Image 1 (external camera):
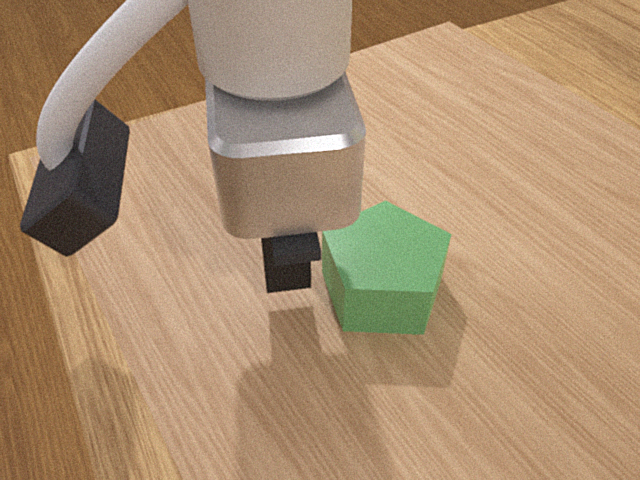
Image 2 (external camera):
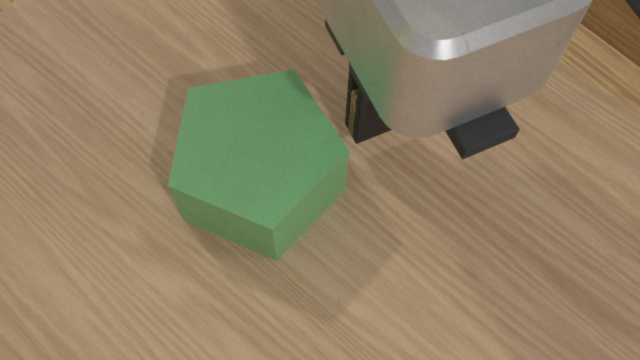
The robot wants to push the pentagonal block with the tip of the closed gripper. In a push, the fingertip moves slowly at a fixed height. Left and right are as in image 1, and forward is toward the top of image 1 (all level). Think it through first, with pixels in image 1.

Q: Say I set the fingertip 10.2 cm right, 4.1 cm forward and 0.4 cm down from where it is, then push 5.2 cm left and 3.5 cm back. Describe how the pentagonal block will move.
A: Center of mass: (384, 269)
Path: (465, 233) to (380, 279)
The line of the push goes through the center of mass.
That leaves almost no lever to turn it.
Answer: It slides along with almost no turn.
